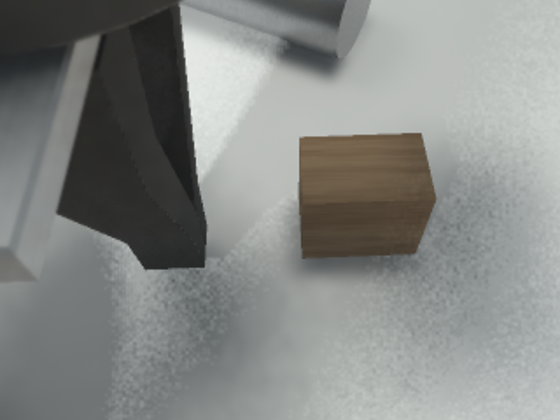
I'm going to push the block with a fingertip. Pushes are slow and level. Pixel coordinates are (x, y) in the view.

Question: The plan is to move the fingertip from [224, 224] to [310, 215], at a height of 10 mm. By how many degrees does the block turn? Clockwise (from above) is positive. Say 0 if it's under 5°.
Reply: 0

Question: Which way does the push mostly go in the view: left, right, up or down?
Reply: right
